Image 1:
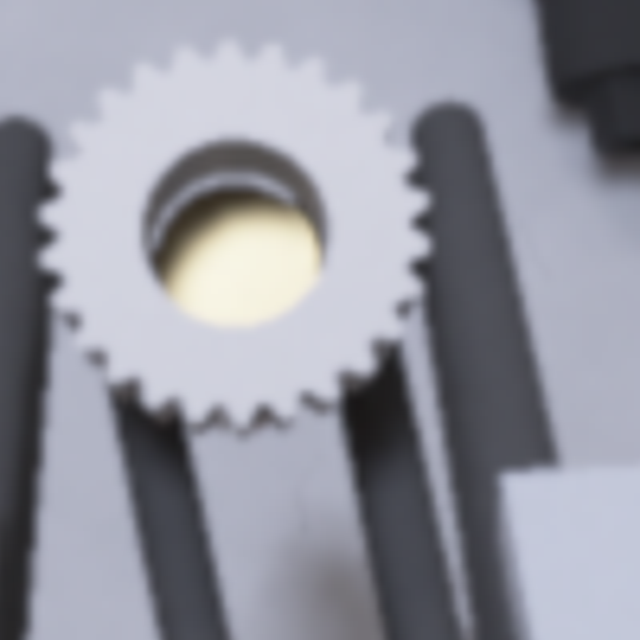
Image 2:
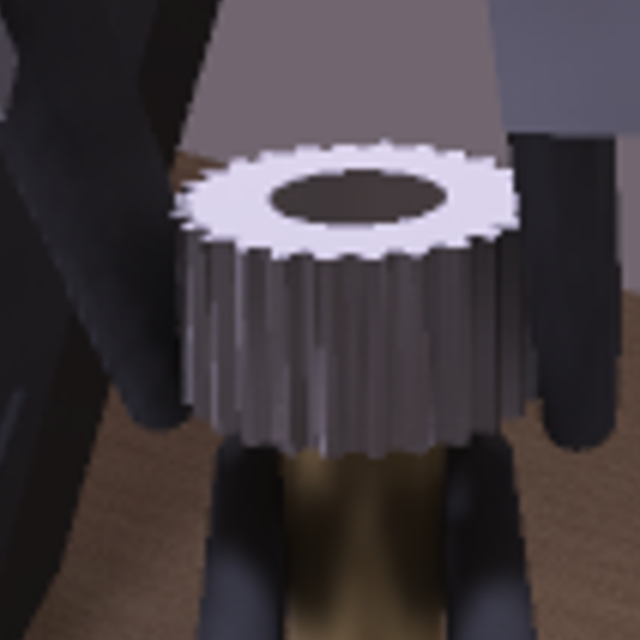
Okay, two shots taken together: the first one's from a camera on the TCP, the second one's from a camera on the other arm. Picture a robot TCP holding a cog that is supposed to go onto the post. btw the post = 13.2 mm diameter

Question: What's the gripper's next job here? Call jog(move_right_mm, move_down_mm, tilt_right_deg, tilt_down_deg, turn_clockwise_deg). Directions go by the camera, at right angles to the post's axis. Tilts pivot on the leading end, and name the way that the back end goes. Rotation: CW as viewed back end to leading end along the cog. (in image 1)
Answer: jog(-0.1, 0.1, 0, 0, 0)
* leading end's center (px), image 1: (236, 259)
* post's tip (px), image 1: (235, 262)
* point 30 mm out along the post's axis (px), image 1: (233, 201)
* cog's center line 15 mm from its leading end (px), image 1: (234, 231)
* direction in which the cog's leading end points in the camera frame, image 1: [0.00, 0.28, 0.96]
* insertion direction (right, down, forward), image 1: [-0.01, 0.28, 0.96]
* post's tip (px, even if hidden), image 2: (361, 397)
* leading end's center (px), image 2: (362, 383)
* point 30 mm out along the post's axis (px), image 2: (352, 32)
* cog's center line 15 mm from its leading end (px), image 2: (357, 205)
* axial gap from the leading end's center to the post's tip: 1.2 mm
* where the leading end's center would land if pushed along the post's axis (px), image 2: (362, 397)
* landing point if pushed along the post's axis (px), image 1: (236, 261)
